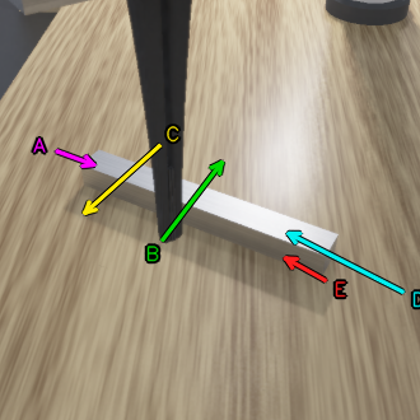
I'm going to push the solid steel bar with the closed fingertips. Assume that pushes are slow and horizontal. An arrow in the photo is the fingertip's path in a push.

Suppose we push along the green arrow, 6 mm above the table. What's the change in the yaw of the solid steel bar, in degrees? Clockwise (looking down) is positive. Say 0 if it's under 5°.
39
